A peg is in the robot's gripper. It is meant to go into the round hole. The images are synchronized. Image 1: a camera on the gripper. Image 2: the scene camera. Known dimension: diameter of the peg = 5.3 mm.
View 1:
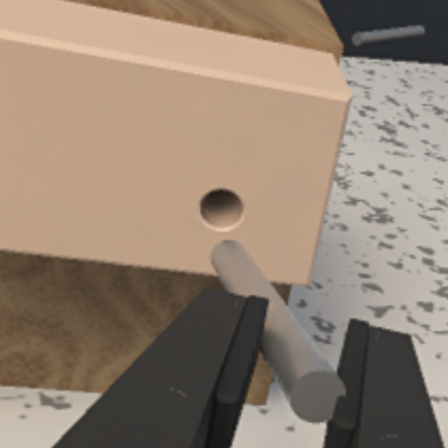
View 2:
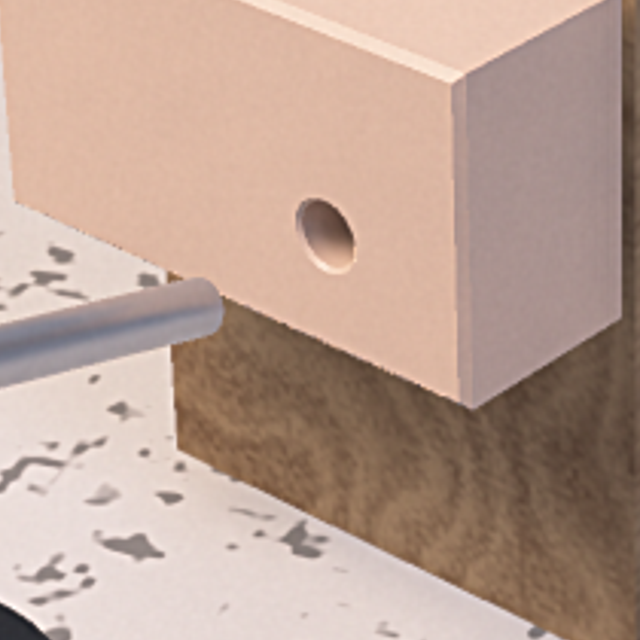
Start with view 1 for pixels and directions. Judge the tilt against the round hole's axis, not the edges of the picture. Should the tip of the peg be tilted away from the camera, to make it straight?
No

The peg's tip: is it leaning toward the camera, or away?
away

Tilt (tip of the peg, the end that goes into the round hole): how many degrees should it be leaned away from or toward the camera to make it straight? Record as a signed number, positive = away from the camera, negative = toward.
-14°

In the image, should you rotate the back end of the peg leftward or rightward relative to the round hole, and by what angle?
Leftward, 6°

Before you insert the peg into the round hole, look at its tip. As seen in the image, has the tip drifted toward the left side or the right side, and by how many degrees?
The left side, 6 degrees

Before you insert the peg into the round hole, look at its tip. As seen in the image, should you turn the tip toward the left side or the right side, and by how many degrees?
The right side, 6 degrees
